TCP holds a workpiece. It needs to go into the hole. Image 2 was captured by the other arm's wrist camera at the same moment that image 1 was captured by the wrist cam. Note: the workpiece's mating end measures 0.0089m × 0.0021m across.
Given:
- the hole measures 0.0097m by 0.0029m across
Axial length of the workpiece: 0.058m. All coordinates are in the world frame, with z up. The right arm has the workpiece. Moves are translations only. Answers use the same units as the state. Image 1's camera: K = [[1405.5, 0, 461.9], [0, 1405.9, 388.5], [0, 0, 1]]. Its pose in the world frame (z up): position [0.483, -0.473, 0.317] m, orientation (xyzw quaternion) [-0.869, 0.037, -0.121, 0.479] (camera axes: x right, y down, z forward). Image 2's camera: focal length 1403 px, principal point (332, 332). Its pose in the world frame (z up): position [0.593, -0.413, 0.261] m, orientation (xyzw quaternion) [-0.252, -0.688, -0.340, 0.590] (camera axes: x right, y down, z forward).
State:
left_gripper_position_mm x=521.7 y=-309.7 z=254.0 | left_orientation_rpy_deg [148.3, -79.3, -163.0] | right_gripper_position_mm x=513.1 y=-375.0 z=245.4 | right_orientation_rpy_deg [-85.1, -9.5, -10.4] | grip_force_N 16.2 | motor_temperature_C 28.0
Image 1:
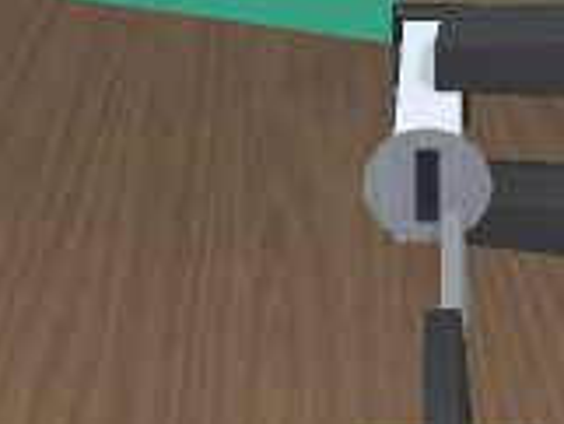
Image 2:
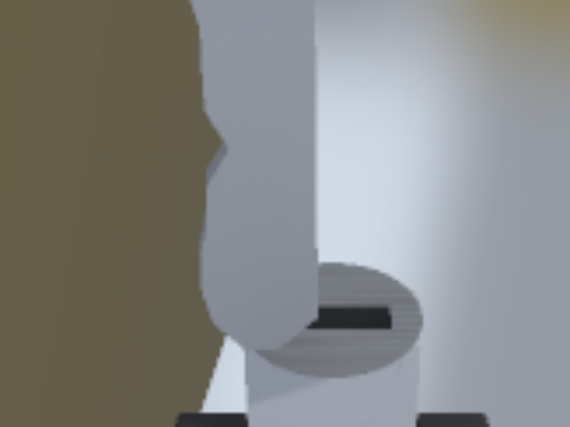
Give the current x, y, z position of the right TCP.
x=513.1 y=-375.0 z=245.4
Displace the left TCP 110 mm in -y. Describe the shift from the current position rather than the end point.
x=0.0 y=-110.0 z=0.0
